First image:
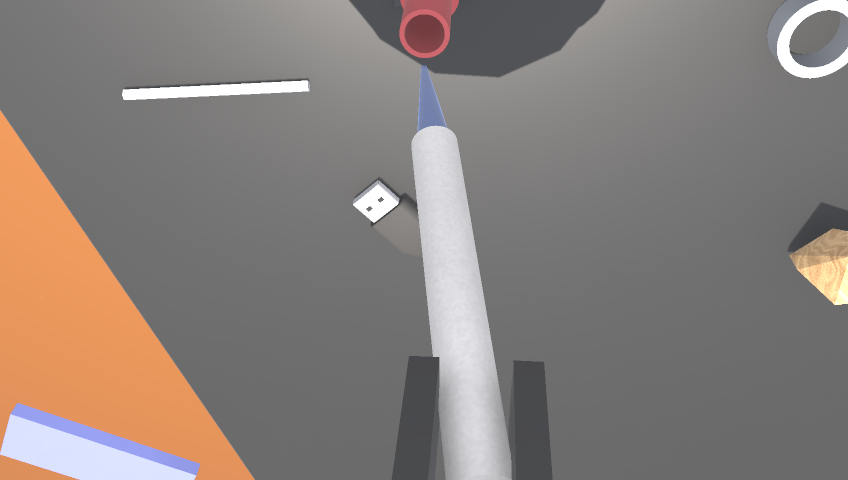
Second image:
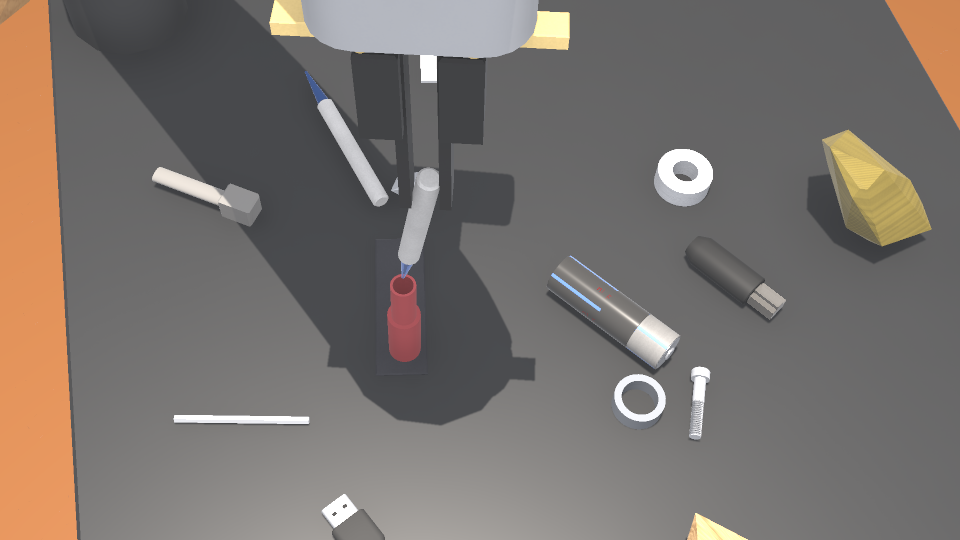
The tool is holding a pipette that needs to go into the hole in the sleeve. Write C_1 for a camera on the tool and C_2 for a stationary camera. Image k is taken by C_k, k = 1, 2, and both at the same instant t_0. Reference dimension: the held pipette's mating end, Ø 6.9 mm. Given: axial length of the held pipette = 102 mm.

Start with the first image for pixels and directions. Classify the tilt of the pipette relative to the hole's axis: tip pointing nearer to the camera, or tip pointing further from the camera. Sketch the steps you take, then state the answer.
Tip at [423, 67]
50 mm back along its center line: [445, 222]
If it were straight, that would be at [409, 185]
The difference has a component of 35.6 px further from the camera
At about 4.73 px/mm, that's 35.6 / 4.73 = 7.5 mm
Its tail end leans asin(7.5 / 50) = 9° that way, so its tip points nearer to the camera
=> nearer
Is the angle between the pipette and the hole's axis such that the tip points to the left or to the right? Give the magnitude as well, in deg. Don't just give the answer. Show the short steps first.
Tip at [423, 67]
50 mm back along its center line: [445, 222]
If it were straight, that would be at [409, 185]
The difference has a component of 40.4 px to the right
At about 5.66 px/mm, that's 40.4 / 5.66 = 7.1 mm
Its tail end leans asin(7.1 / 50) = 8° that way, so its tip points to the left
=> 8 deg left
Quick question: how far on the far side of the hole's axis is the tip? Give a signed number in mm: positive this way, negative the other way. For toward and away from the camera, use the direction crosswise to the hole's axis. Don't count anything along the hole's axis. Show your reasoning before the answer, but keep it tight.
The first image: tip at [423, 67], hole at [424, 34]
The second image: tip at [403, 277], hole at [403, 285]
Let g be the gap along the axis, d the offset away from the first image's camera, and s the offset to the right in the first image
s ≈ 0.8 mm
In the first image it looks 7.2 mm out along the axis: 0.36 g + 0.93 d - 0.01 s = 7.2
In the second image it looks 3.6 mm out along the axis: 0.5 g - 0.84 d - 0.21 s = 3.6
Solving: g = 12.5 mm, d = 2.9 mm
=> +2.9
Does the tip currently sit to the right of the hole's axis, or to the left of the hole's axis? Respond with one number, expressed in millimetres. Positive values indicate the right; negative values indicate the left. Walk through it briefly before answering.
Tip at [423, 67], hole at [424, 34]
Gap along the axis ≈ 12.3 mm
Pushed straight in, it lands at [426, 46]
Its miss has a component of 3.3 px to the right
Scale that way ≈ 4.22 px/mm
Offset = 3.3 / 4.22 = 0.8 mm
=> +0.8
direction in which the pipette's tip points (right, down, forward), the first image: [-0.08, -0.71, 0.70]
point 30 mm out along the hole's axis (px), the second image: [402, 250]
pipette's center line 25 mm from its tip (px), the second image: [408, 256]
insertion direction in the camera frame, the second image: [-0.05, 0.52, 0.86]
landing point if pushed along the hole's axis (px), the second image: [403, 291]
